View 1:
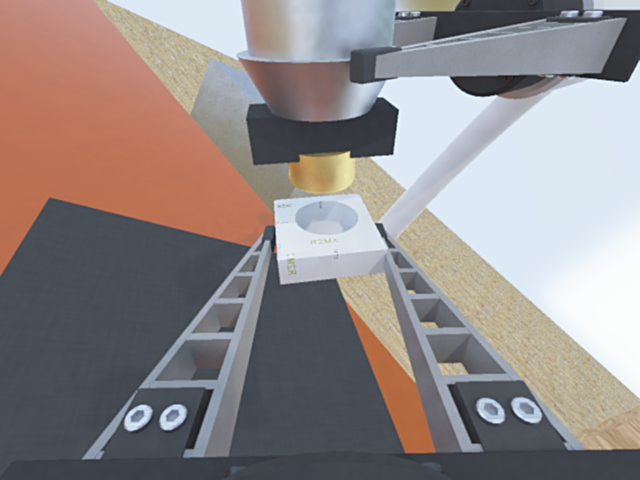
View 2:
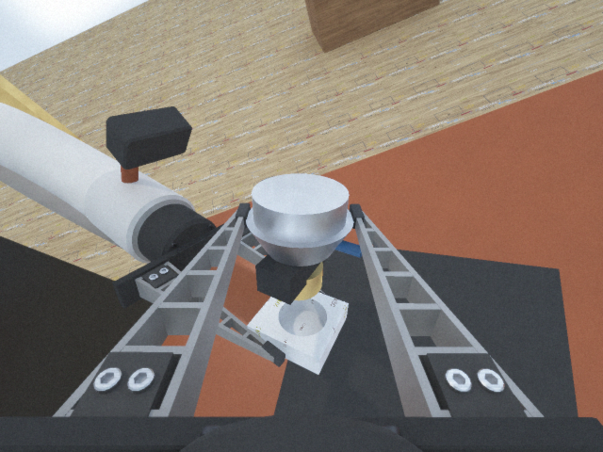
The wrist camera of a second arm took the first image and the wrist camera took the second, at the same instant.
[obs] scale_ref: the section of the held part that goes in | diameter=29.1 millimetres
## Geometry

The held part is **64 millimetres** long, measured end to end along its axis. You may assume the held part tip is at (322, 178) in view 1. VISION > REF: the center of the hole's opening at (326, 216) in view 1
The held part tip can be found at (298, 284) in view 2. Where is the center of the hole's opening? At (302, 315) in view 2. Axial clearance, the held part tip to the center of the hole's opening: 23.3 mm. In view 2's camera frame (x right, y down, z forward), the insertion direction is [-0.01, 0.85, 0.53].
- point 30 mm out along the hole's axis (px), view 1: (326, 160)
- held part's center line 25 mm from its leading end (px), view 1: (320, 121)
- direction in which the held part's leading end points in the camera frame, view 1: [0.02, 0.80, 0.60]
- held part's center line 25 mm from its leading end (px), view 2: (299, 252)
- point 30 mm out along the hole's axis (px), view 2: (303, 281)
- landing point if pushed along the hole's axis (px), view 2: (298, 309)
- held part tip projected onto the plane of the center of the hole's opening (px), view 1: (322, 222)
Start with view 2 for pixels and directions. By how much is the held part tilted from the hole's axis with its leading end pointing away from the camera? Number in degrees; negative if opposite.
-0.8
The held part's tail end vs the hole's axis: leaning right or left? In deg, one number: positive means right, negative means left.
0.2
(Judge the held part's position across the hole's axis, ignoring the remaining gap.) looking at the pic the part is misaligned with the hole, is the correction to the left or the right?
to the right
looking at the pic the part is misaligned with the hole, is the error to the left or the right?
to the left
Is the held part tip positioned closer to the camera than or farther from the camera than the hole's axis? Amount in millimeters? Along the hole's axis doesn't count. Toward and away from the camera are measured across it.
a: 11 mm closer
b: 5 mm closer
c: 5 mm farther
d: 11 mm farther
c
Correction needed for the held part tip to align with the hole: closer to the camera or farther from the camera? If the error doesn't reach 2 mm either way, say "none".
closer
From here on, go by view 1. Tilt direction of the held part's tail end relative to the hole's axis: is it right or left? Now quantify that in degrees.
0.8° left
